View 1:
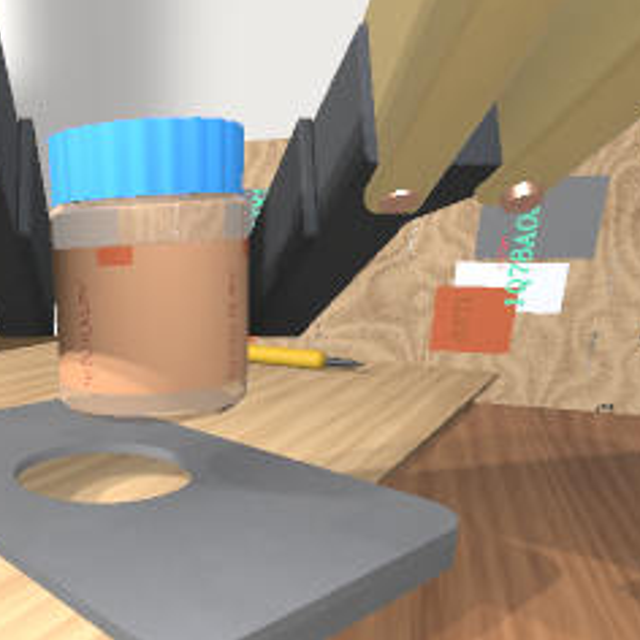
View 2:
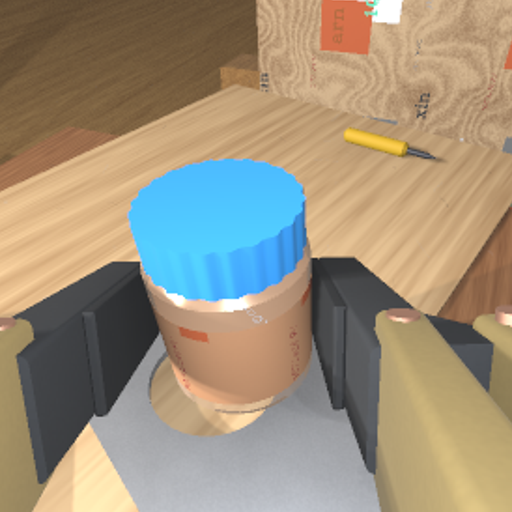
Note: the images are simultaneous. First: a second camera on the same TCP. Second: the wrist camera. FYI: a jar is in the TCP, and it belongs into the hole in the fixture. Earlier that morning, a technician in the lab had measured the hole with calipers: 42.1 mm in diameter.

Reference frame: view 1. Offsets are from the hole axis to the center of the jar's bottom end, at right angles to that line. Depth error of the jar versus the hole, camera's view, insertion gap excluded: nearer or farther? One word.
nearer
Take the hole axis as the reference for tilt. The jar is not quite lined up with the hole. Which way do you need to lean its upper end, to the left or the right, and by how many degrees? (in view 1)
To the right, 2°
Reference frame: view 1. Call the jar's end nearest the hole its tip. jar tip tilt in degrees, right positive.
2
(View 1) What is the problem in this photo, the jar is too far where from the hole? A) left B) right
B
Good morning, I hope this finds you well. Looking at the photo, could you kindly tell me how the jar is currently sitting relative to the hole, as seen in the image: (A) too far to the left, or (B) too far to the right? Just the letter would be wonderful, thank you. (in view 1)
B
